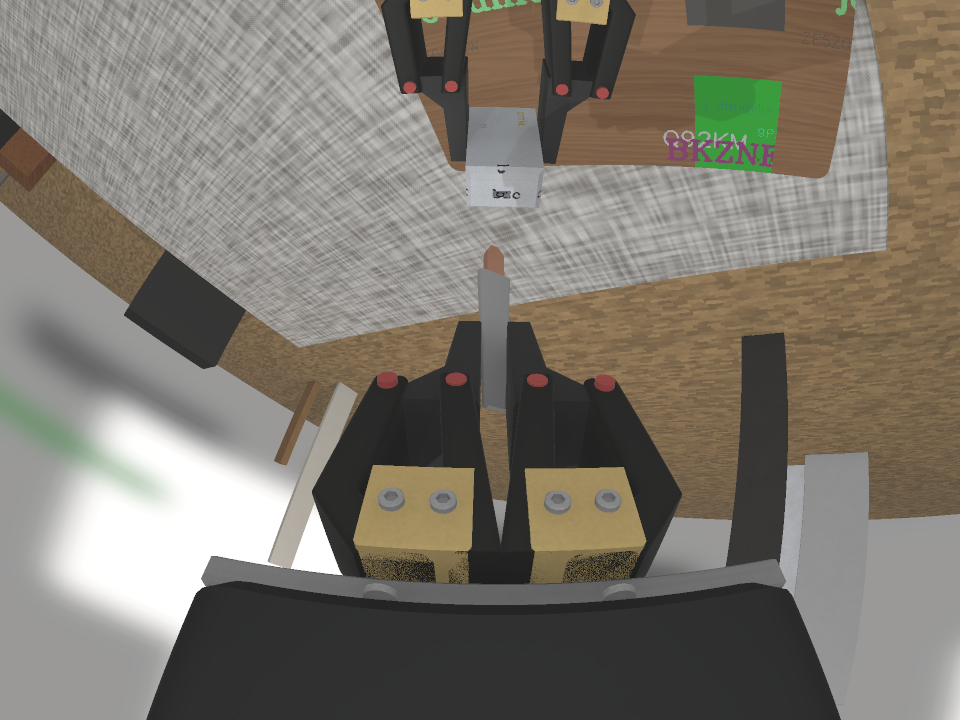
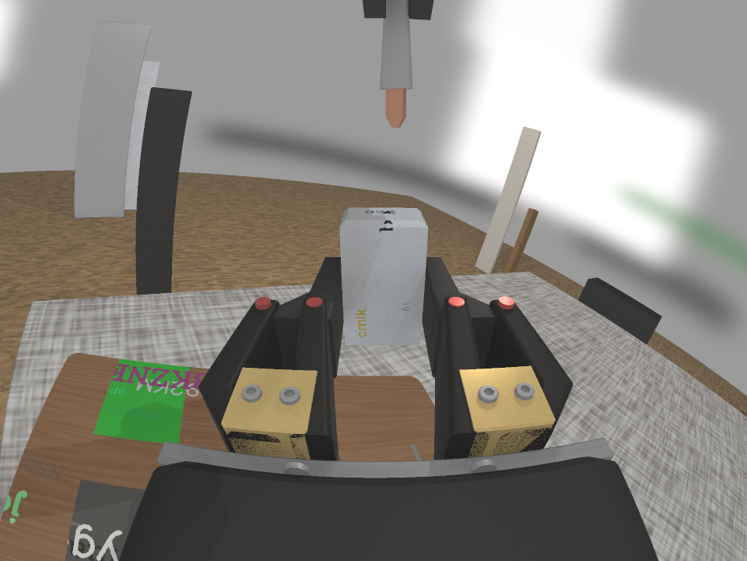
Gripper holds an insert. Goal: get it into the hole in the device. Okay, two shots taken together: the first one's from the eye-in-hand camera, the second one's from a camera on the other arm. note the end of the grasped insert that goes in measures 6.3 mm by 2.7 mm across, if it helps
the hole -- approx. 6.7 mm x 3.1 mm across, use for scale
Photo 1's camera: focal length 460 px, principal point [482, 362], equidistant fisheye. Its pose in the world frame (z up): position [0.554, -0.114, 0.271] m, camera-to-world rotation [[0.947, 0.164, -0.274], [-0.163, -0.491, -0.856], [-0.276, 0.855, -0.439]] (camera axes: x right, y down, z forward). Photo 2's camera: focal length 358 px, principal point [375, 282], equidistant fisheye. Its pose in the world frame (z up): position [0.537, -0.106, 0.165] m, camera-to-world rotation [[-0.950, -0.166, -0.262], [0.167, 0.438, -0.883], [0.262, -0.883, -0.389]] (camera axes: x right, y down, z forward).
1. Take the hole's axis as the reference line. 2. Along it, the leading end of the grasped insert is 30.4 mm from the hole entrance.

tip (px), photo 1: [493, 247]
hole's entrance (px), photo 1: [501, 194]
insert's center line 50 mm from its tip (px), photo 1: [493, 376]
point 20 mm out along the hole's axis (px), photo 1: [502, 228]
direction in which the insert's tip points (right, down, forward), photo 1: [0.01, -0.87, 0.50]
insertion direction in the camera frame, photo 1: [0.01, -0.87, 0.50]
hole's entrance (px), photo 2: [385, 212]
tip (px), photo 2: [395, 127]
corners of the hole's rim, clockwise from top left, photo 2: [376, 211], [394, 211], [395, 213], [376, 213]
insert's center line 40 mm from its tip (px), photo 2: [396, 15]
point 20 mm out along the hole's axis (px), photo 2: [386, 157]
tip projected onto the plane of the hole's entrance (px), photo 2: [394, 213]
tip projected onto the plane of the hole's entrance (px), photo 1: [493, 191]
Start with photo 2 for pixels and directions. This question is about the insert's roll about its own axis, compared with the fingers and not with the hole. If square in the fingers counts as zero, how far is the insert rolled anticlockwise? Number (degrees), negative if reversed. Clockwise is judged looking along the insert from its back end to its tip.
-28.9
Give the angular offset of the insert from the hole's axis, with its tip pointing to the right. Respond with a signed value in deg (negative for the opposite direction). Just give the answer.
0.0
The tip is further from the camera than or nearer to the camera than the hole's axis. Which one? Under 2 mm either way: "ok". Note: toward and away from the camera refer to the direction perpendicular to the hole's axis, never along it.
ok
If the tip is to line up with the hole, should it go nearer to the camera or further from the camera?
further
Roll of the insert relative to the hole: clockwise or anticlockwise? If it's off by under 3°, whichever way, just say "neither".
clockwise
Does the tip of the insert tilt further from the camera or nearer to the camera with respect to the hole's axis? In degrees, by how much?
0.0°
